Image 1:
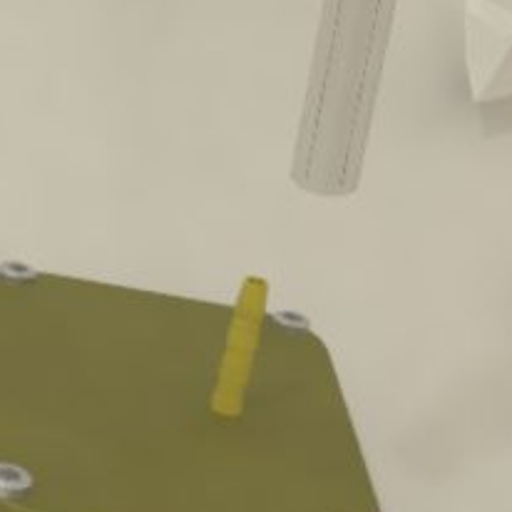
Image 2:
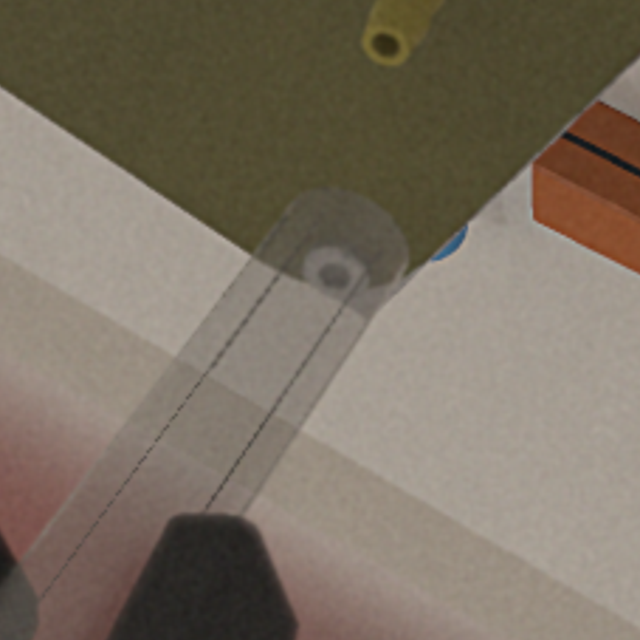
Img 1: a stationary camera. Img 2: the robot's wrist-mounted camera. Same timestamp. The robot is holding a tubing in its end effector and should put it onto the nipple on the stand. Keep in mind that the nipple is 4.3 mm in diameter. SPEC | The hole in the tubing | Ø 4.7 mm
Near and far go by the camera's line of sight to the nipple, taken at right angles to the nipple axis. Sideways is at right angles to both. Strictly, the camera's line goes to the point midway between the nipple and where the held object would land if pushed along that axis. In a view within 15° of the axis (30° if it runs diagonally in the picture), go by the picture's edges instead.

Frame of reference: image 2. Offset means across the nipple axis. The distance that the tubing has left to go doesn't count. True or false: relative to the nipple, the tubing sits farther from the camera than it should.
True

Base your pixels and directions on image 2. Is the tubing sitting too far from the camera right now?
Yes

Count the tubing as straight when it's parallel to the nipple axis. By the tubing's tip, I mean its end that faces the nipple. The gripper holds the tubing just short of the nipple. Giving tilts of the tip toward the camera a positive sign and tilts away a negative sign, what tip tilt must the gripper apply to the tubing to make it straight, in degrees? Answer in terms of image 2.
-7°

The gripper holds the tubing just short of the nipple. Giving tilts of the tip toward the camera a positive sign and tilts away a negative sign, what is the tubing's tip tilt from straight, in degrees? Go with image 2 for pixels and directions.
+7°

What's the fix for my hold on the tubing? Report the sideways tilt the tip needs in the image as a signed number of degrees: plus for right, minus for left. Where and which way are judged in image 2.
-6°

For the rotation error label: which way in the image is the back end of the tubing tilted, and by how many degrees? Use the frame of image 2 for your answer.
Left, 6°

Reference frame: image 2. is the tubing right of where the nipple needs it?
yes
